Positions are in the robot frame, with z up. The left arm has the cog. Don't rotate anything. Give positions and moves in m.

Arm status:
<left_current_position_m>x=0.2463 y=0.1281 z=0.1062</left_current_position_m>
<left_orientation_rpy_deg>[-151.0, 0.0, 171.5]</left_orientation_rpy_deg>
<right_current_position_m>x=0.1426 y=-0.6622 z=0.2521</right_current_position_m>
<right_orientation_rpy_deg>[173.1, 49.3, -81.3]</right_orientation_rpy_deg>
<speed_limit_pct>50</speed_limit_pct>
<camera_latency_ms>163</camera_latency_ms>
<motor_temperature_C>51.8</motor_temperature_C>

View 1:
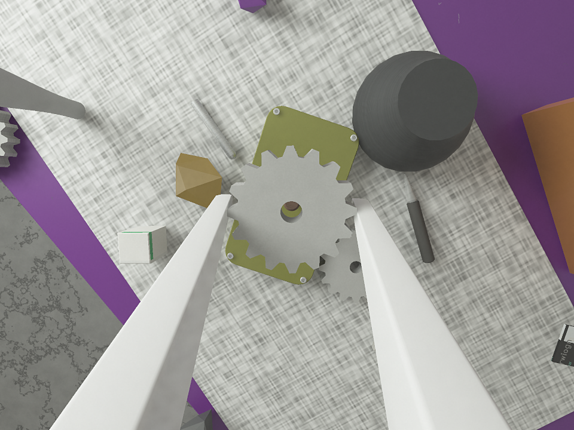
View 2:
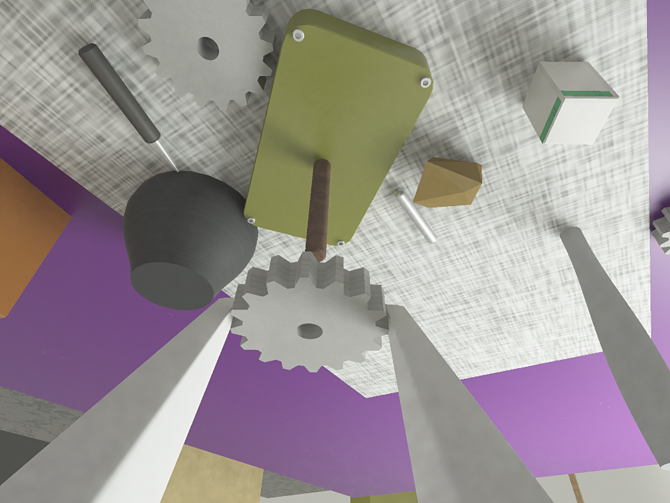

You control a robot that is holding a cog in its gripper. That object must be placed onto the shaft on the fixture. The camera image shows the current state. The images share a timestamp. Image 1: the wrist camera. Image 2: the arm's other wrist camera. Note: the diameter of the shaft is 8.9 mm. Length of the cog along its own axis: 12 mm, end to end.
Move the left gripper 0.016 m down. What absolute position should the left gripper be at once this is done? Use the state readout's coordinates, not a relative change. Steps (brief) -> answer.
Now at x=0.2463 y=0.1281 z=0.1062
Move by x=0.0000 y=0.0000 z=-0.0160
x: 0.2463 + 0.0000 = 0.2463
y: 0.1281 + 0.0000 = 0.1281
z: 0.1062 - 0.0160 = 0.0902
=> x=0.2463 y=0.1281 z=0.0902

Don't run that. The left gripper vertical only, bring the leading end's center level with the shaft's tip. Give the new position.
x=0.2463 y=0.1281 z=0.0824
